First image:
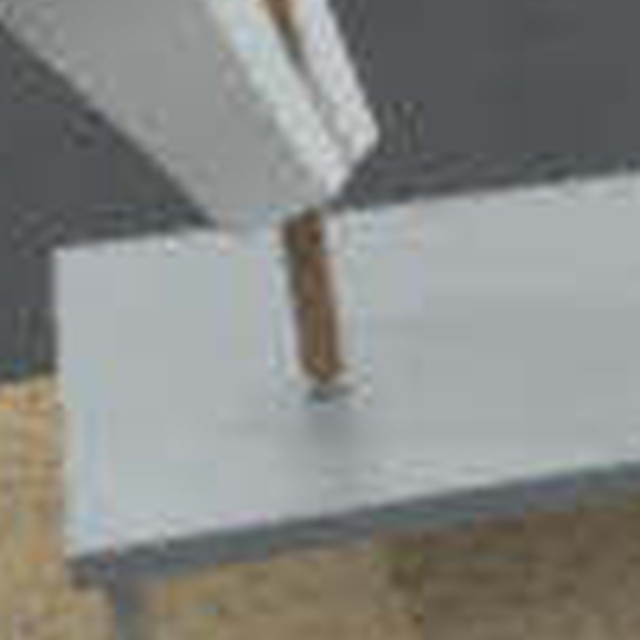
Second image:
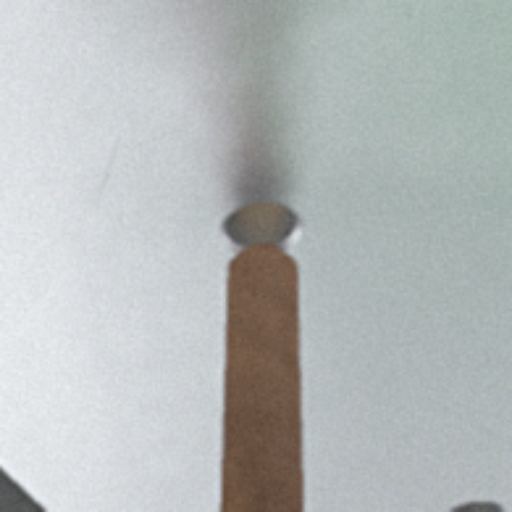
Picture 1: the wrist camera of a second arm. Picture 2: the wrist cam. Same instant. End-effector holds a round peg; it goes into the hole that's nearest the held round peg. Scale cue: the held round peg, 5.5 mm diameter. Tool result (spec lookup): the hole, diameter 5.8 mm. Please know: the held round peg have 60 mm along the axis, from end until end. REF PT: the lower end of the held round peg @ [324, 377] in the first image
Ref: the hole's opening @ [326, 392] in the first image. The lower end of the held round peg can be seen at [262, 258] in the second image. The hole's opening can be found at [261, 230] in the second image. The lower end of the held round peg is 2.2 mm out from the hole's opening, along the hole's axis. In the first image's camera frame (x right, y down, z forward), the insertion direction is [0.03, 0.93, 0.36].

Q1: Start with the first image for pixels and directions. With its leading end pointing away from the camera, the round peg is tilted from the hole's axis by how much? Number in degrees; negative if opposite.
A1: 4.2
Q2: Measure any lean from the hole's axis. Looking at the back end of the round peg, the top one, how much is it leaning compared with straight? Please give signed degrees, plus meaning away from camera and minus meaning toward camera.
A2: -4.2°
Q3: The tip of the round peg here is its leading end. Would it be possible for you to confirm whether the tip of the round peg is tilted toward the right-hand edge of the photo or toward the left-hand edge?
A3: It is tilted toward the right-hand edge.
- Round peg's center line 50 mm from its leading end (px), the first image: [268, 8]
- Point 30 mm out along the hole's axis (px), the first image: [301, 172]
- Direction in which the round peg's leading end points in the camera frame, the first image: [0.04, 0.90, 0.43]
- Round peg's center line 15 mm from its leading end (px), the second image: [262, 492]
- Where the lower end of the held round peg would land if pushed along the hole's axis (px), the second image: [260, 230]
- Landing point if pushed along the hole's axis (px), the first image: [326, 392]
